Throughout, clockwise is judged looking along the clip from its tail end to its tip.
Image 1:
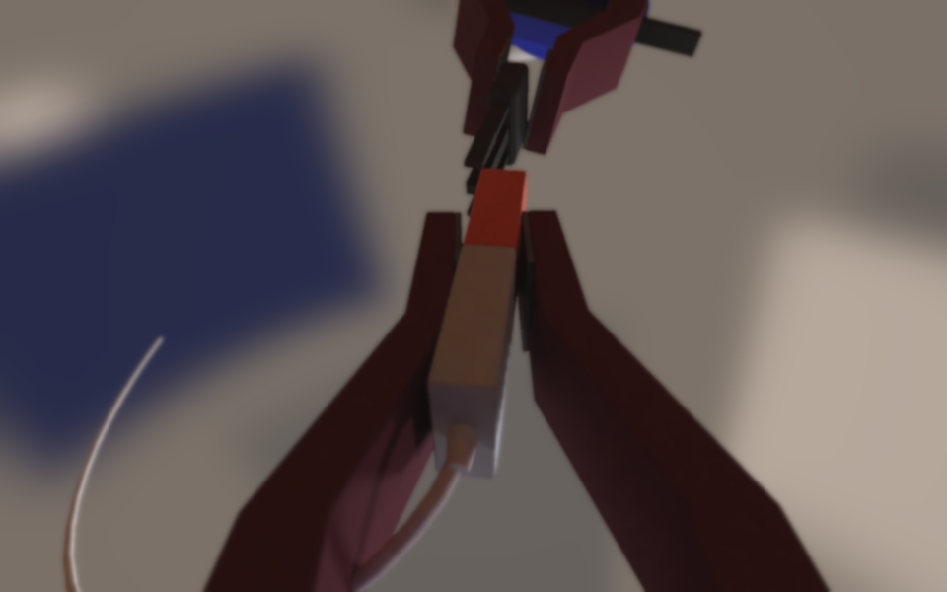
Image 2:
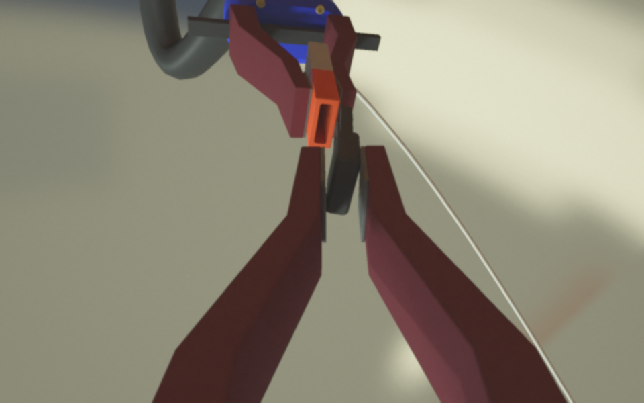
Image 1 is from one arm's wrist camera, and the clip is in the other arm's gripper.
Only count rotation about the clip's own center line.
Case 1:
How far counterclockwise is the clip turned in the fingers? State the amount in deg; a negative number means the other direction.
-11
